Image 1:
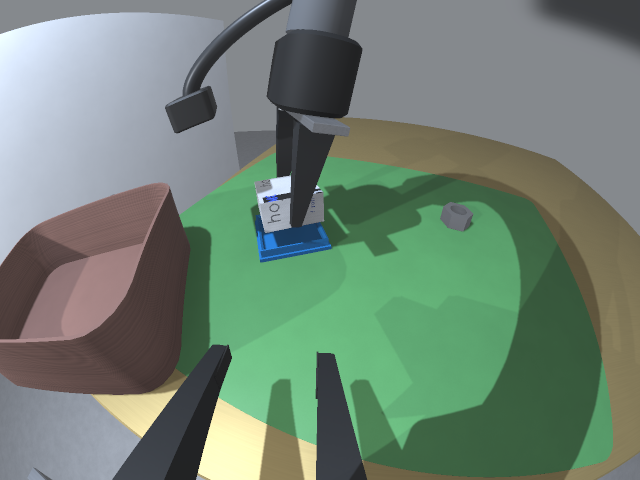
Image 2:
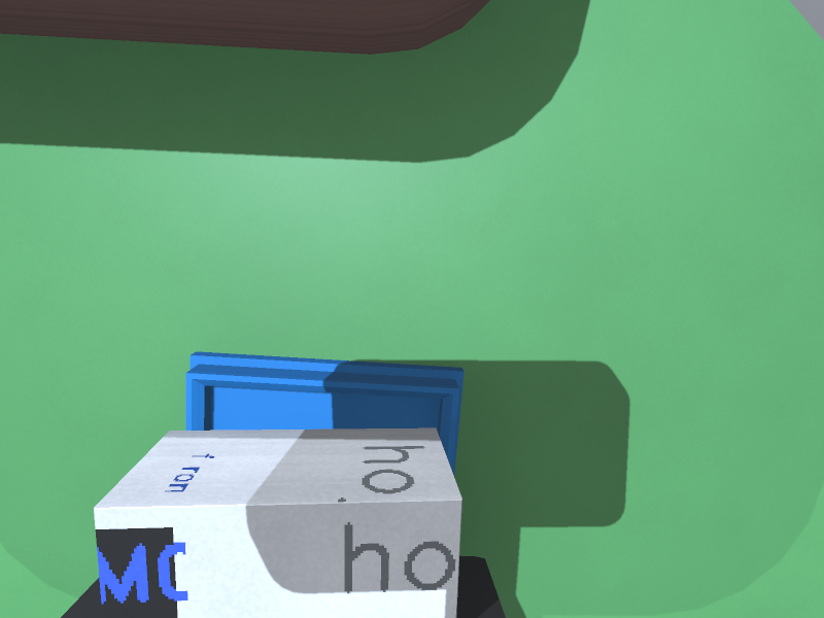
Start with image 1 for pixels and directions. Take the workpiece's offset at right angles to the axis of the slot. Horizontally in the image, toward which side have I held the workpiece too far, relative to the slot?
The right.
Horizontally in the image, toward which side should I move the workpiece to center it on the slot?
The left.
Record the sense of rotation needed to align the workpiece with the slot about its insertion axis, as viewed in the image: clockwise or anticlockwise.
clockwise
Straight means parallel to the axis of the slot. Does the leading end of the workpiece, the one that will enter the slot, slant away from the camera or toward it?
toward
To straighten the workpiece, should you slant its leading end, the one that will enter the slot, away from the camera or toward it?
away
